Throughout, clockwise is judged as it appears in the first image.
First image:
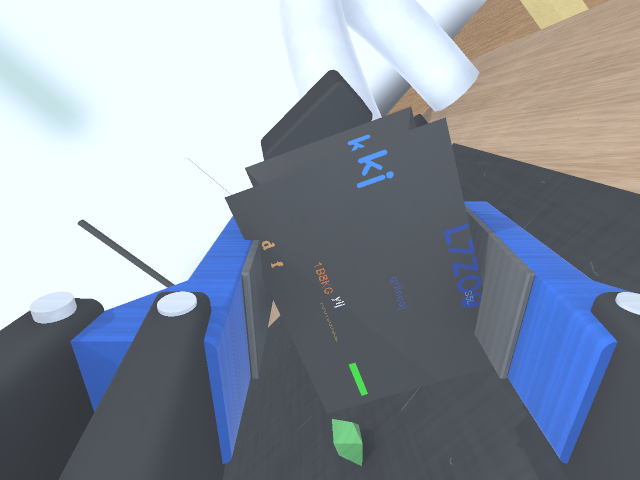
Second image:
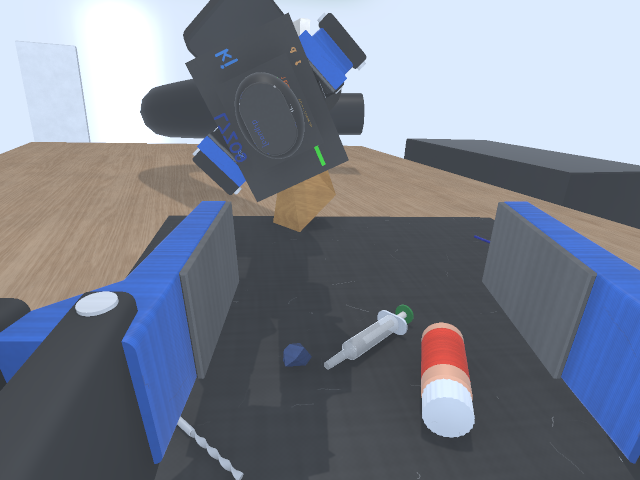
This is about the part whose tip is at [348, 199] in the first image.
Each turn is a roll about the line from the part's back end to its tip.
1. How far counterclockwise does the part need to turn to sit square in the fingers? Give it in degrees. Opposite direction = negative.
-19.9
